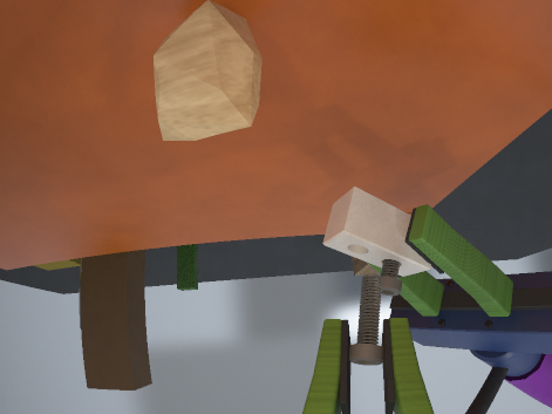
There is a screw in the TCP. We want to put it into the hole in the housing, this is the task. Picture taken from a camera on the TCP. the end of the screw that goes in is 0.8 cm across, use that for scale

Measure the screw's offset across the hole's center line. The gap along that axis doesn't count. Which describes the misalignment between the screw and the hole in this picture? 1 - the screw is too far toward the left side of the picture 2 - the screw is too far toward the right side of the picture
2
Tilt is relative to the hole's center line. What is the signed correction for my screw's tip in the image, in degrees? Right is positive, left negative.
5.4°
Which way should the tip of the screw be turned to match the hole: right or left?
Right
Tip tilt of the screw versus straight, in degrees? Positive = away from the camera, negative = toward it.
+10.5°
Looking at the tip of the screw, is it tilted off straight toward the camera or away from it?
Away
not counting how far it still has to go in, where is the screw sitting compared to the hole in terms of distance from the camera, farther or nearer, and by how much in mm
nearer, 5.8 mm
